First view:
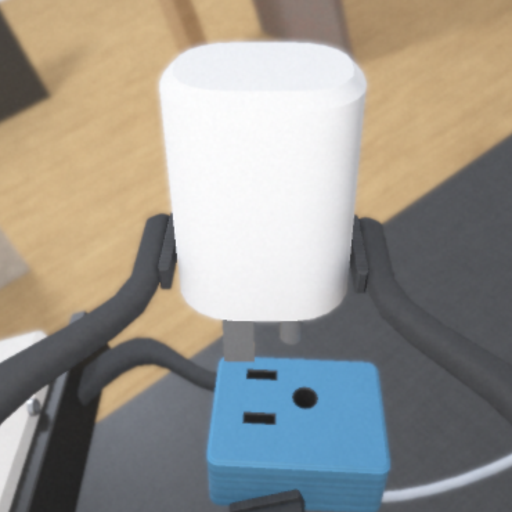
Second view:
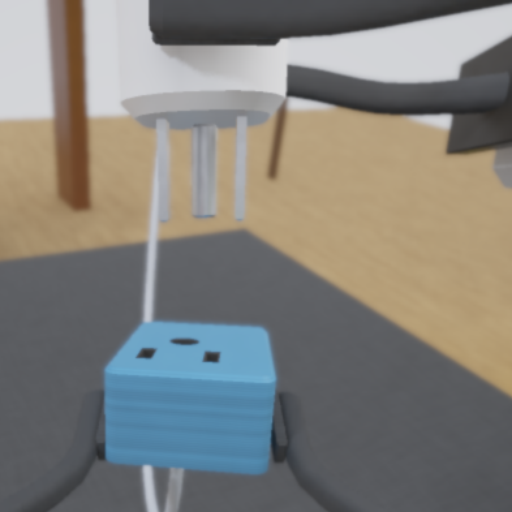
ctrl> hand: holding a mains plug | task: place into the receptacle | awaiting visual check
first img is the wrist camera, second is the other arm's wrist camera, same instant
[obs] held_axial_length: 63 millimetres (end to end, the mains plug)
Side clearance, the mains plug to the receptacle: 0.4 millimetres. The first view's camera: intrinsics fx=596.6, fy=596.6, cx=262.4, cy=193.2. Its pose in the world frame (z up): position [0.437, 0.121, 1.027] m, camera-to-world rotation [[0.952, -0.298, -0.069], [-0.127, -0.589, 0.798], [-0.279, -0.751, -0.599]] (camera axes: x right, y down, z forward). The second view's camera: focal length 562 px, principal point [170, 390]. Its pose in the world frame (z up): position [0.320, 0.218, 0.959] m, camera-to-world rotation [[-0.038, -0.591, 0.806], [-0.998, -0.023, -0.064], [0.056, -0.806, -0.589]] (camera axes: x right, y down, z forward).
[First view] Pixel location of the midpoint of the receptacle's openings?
[281, 396]
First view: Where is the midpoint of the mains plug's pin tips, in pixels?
[264, 337]
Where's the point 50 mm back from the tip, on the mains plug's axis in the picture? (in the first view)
[263, 133]
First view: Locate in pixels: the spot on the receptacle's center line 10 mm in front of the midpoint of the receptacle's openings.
[282, 370]
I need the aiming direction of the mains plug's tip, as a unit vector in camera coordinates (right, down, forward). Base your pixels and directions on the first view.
[0.00, 0.84, 0.54]
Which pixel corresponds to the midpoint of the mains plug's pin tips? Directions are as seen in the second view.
[203, 219]
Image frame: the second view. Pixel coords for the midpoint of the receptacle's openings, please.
[181, 348]
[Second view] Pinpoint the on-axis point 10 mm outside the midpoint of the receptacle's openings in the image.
[183, 299]
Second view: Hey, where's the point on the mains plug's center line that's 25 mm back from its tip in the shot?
[202, 61]
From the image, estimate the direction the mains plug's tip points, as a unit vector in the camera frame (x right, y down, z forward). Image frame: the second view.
[0.02, 0.94, 0.34]
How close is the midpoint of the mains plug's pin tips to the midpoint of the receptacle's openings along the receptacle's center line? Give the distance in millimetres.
25.4 mm
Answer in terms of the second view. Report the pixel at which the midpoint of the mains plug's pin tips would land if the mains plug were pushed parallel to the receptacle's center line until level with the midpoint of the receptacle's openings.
[197, 355]
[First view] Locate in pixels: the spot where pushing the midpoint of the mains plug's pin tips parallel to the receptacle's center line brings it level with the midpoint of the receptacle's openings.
[262, 408]
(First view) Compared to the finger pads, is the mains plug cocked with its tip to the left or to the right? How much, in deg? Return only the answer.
Right, 1 degree
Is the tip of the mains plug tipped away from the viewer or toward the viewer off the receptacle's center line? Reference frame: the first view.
Toward
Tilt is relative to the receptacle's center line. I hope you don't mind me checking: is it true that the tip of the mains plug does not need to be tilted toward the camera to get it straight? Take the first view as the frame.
Yes
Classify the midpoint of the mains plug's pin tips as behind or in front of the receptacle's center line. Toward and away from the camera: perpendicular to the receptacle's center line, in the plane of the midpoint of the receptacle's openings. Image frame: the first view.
In front
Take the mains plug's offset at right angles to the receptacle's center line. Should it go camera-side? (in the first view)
No.
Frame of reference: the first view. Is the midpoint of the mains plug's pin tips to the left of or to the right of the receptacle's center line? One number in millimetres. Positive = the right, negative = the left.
-4.5
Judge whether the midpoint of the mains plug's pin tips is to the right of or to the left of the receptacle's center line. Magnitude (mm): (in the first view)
Left, 4.5 mm
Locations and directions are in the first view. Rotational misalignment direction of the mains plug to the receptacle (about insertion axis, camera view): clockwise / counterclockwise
counterclockwise
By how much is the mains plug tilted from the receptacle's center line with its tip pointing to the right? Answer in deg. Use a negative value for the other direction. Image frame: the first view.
1
